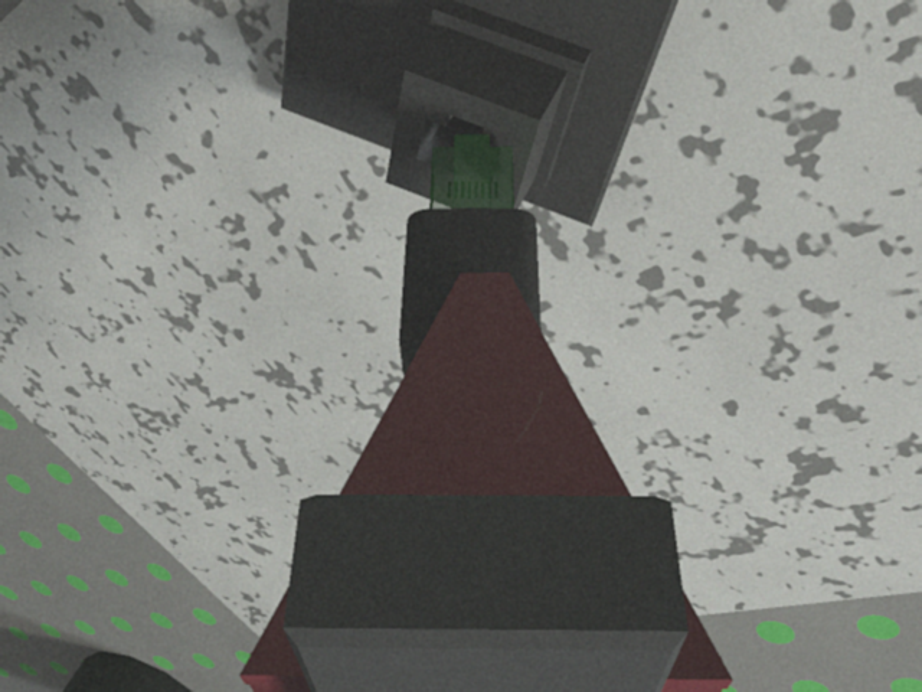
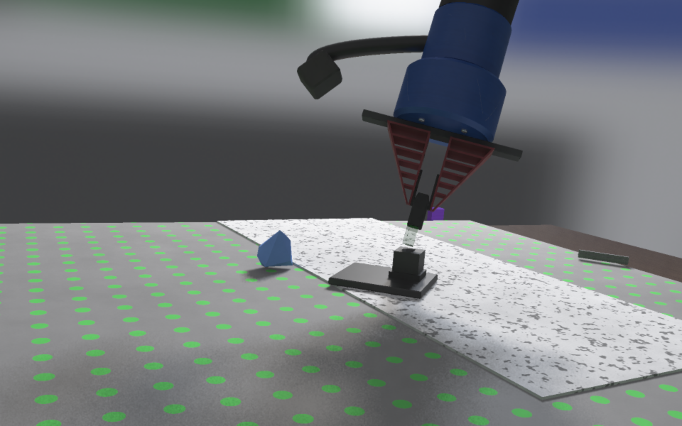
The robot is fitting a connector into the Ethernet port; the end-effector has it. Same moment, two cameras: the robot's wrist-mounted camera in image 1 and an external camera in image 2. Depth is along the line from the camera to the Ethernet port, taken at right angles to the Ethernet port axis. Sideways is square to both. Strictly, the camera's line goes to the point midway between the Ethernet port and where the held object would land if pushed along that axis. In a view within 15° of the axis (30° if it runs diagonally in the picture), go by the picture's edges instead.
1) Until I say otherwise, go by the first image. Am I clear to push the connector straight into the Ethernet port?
Not yet. Swing the connector's rear end 21° left, pivoting on its tip. Twist it 11° clockwise, as seen from its rear end. Shift the connector 3 mm left and 2 mm away from the camera. Then slide it straight in.
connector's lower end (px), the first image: (472, 162)
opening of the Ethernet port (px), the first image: (458, 153)
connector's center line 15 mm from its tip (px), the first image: (471, 237)
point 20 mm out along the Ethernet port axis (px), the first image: (409, 226)
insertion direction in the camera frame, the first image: [0.33, -0.64, 0.70]
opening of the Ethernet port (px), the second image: (409, 250)
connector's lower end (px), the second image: (409, 245)
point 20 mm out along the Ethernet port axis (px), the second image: (412, 224)
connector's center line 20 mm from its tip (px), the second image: (416, 220)
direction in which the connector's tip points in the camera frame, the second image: [-0.29, 0.95, -0.14]
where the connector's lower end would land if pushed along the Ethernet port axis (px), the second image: (408, 249)
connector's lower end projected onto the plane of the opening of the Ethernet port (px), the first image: (479, 151)
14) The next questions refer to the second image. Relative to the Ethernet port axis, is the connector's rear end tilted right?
yes
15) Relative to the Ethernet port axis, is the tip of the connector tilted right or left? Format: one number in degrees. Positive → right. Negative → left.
-11
